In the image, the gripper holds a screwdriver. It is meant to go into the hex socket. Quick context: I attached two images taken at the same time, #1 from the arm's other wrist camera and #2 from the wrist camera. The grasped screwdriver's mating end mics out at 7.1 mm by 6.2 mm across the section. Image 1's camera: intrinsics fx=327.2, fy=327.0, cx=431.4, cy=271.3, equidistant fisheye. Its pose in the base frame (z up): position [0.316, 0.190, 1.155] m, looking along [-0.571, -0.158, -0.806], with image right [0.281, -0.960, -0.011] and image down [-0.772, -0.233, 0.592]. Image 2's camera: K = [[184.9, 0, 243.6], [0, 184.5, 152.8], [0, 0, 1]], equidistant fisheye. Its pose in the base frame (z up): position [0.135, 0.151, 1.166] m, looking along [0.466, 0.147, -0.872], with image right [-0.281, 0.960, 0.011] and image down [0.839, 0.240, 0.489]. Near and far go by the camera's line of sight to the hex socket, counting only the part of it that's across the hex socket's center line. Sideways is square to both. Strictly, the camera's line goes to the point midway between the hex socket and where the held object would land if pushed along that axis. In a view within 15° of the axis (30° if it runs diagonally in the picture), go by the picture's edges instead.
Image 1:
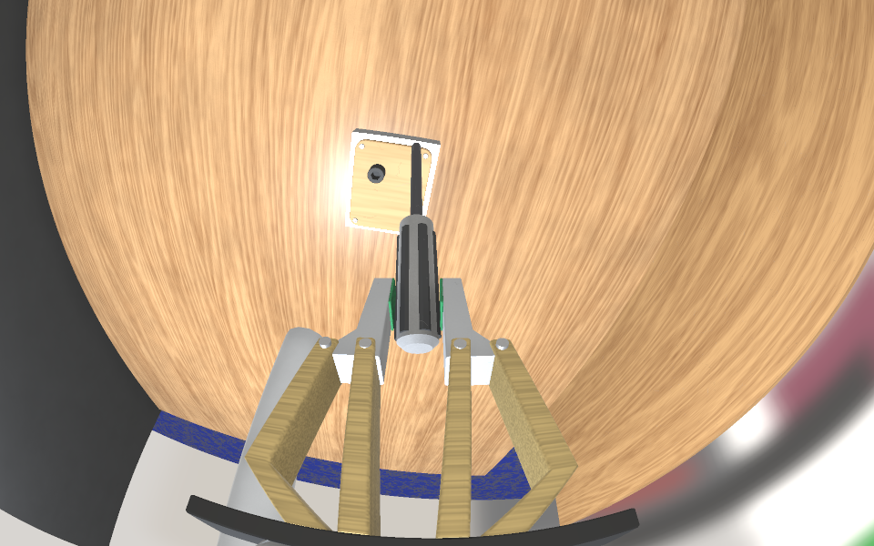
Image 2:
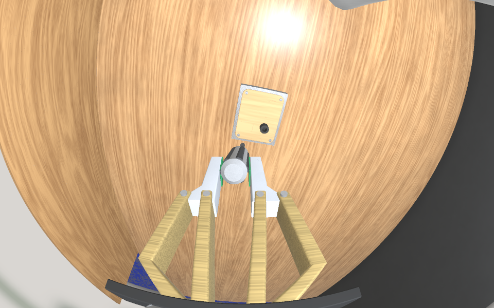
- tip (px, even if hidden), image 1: (416, 146)
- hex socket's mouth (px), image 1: (375, 175)
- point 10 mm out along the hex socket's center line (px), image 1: (373, 180)
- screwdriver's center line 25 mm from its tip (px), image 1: (416, 166)
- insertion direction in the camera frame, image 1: [0.01, -0.59, 0.81]
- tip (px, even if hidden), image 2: (242, 144)
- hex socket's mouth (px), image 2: (264, 129)
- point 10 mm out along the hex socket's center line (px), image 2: (265, 132)
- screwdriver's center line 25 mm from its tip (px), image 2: (241, 147)
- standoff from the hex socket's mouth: 2 mm
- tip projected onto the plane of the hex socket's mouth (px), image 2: (242, 144)
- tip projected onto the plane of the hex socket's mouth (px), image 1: (416, 145)
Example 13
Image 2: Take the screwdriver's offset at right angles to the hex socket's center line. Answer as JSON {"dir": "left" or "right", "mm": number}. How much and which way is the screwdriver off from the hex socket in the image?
{"dir": "left", "mm": 35}
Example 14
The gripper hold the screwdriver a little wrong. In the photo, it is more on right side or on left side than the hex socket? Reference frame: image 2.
Left side
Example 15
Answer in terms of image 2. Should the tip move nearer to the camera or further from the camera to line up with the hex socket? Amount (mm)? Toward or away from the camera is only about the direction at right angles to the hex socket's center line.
19 mm nearer
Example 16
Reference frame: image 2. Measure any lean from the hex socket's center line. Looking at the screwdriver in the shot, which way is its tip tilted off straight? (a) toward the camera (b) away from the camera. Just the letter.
b
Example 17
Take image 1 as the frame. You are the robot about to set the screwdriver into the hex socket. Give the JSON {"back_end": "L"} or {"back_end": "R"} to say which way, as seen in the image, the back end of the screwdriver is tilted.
{"back_end": "R"}
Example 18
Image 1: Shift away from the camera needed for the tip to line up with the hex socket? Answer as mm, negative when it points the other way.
+34
